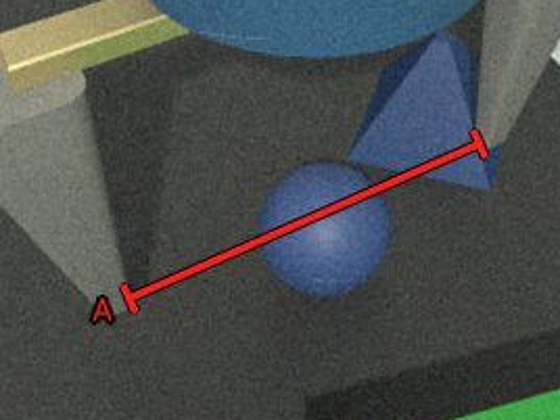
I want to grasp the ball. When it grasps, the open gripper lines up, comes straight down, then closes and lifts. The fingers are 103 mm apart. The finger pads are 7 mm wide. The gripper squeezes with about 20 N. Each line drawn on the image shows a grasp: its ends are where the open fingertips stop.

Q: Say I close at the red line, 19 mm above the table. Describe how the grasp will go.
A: It's held firmly, and lifts cleanly.
